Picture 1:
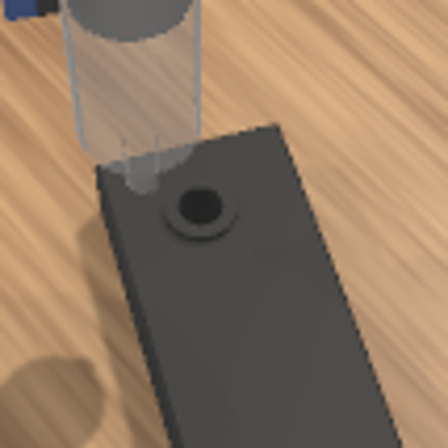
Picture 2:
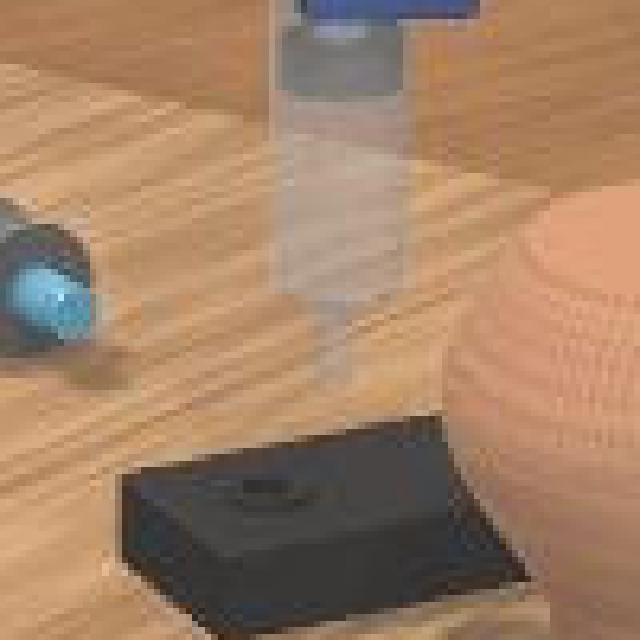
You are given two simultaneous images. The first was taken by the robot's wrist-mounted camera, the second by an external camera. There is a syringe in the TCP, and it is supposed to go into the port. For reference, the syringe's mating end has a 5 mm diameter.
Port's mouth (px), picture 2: (267, 486)
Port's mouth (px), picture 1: (200, 206)
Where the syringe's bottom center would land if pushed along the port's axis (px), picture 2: (333, 505)
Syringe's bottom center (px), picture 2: (335, 383)
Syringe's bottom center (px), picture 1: (142, 181)
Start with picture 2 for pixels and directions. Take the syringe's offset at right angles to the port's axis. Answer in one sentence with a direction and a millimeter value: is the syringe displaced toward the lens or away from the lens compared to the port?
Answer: It is displaced 6.2 mm toward the lens.
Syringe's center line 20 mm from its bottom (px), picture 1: (136, 90)
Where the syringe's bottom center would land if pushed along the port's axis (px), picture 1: (147, 244)
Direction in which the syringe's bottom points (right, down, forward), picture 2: [0.05, 0.90, 0.43]
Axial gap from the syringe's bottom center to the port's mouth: 16.1 mm
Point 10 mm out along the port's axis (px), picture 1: (200, 167)
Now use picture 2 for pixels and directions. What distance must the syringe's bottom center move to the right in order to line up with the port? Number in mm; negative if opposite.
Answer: -8.1
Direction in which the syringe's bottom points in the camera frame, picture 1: [0.04, 0.47, 0.88]
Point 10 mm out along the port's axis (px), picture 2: (268, 411)
